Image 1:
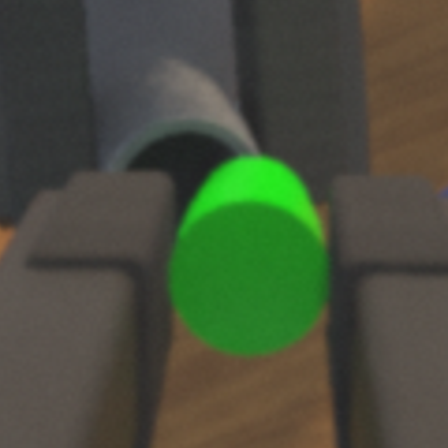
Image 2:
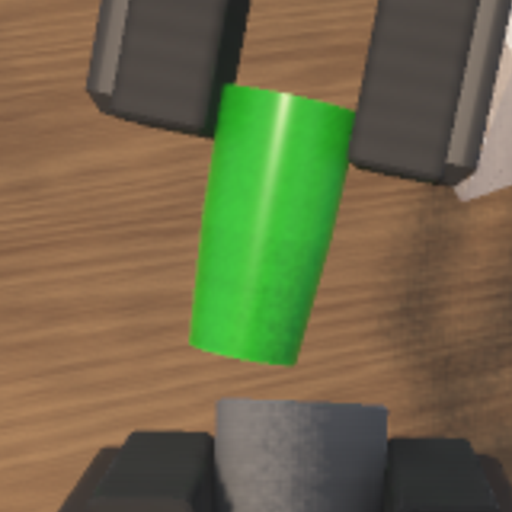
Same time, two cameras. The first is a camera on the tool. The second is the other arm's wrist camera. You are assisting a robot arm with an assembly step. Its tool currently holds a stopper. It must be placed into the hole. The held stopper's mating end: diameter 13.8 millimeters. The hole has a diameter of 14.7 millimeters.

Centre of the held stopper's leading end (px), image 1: [253, 211]
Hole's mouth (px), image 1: [185, 195]
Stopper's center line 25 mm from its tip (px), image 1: [249, 273]
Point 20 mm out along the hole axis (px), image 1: [209, 266]
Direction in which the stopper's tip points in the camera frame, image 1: [0.00, -0.20, 0.98]
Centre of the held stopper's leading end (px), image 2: [242, 353]
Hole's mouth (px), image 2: [302, 402]
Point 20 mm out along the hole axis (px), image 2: [310, 213]
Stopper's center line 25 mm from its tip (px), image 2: [288, 118]
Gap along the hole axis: 4.9 mm
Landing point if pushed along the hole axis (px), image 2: [240, 399]
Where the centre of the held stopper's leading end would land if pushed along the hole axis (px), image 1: [246, 195]
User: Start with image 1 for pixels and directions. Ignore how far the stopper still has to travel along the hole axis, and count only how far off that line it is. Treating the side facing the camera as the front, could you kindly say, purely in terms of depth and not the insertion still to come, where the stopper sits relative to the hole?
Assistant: Behind it
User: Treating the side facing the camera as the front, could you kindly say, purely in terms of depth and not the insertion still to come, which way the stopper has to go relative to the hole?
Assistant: Toward the front
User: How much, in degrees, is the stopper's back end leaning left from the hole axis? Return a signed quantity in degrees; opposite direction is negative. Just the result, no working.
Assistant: 6
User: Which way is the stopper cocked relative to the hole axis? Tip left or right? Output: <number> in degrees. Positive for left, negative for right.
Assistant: -6
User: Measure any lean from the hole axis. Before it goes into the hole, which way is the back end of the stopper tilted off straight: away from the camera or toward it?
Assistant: The back end is tilted 10° toward the camera.
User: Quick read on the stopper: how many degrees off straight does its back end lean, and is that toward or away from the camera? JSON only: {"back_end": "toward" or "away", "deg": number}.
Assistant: {"back_end": "toward", "deg": 10}
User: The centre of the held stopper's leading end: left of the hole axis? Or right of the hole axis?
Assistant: Right
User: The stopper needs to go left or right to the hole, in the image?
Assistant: Left
